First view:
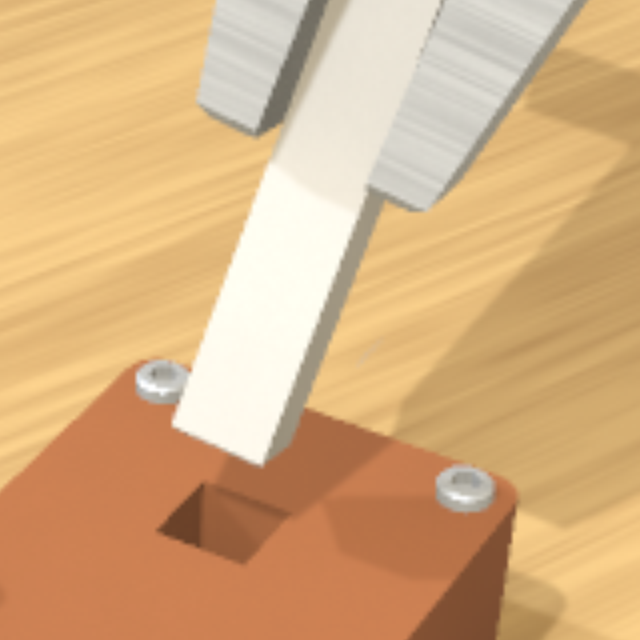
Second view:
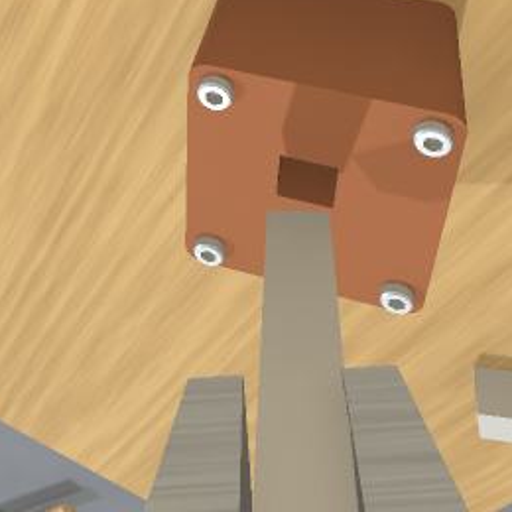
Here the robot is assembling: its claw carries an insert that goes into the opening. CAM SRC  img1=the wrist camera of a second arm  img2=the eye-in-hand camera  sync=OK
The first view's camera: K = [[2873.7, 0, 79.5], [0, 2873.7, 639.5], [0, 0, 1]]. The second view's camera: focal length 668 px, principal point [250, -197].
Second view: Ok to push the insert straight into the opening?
Not yet. Tilt the insert's back end 6° left and 23° away from the camera, pivoting on its tip. Turn it 7° clockwise, as seen from its back end. Then push it straight in.
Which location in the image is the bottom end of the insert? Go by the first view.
[230, 437]
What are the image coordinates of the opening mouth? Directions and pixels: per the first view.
[223, 522]
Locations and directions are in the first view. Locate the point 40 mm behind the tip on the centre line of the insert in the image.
[363, 86]
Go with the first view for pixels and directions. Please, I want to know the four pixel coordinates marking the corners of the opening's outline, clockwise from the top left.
[203, 480], [291, 512], [244, 565], [154, 531]
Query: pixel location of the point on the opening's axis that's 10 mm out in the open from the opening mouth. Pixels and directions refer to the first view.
[228, 448]
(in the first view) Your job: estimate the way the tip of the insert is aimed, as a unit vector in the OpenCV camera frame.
[-0.32, 0.87, 0.38]
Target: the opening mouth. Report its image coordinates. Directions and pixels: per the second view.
[306, 182]
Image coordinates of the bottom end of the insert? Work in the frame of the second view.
[298, 240]
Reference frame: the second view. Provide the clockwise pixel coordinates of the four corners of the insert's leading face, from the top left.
[267, 209], [328, 210], [329, 271], [267, 269]
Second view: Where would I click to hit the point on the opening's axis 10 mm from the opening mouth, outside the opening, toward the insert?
[299, 233]
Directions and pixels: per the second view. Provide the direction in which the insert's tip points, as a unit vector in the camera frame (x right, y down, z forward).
[0.06, -0.02, 1.00]
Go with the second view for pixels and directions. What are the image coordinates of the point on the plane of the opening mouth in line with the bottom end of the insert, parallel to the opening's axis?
[306, 181]
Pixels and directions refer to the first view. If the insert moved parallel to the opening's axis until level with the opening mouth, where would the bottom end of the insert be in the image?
[224, 521]
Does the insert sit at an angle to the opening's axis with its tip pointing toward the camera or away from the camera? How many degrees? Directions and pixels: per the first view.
Toward, 18°
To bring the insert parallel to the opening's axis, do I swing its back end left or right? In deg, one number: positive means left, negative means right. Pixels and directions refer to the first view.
16
